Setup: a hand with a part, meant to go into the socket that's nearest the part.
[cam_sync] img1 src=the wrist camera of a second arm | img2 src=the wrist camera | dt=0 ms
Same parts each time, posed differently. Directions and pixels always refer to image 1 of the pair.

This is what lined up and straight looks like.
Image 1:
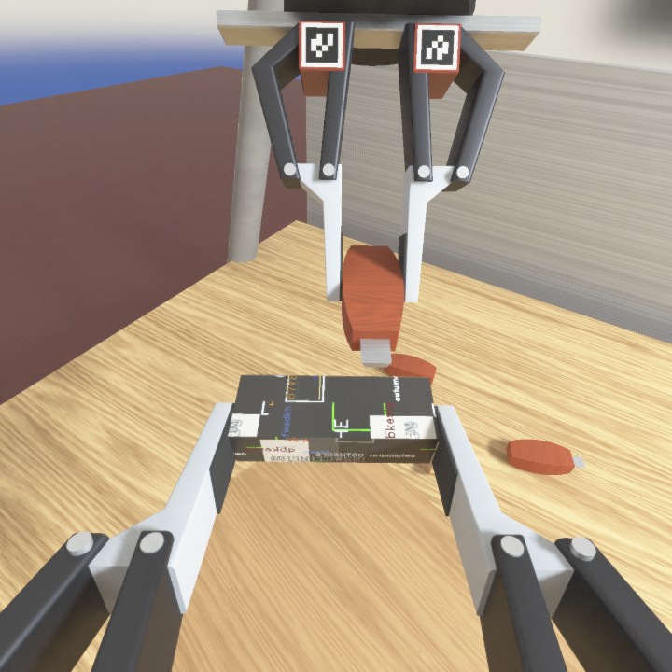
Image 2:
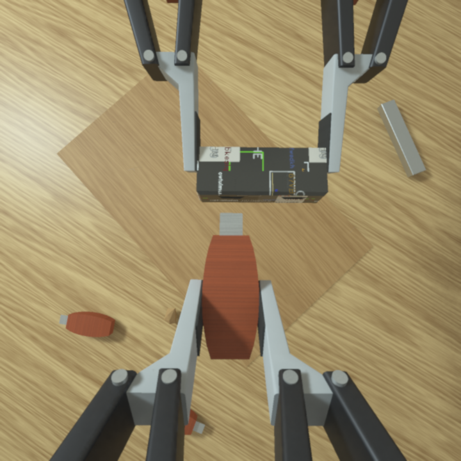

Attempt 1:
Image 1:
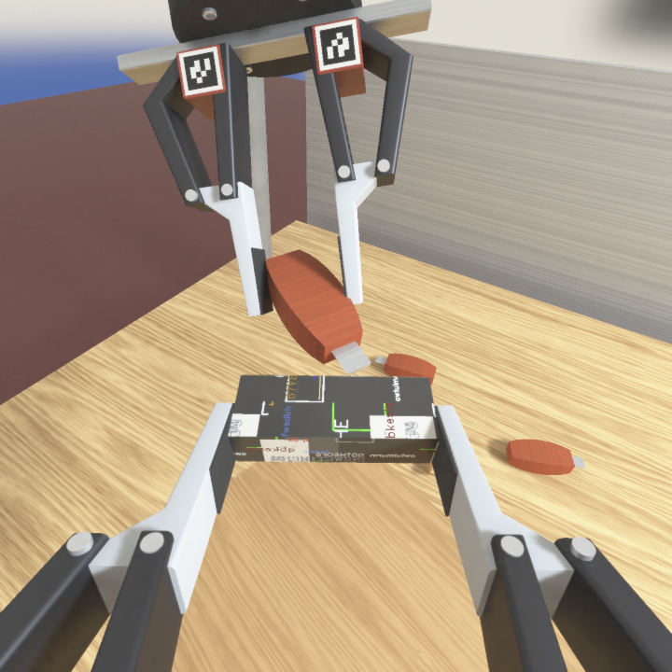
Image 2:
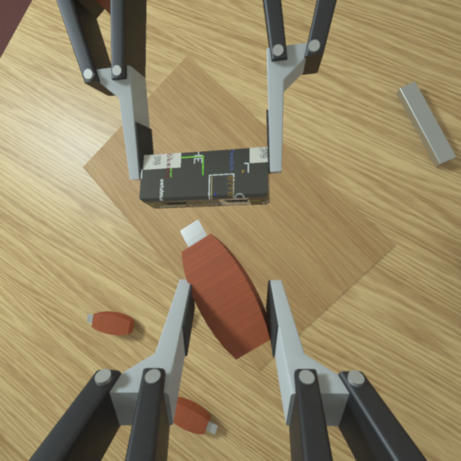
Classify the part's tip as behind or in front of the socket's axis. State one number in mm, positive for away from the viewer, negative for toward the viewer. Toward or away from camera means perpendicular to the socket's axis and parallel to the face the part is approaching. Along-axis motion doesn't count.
5
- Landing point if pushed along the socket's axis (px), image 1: [359, 393]
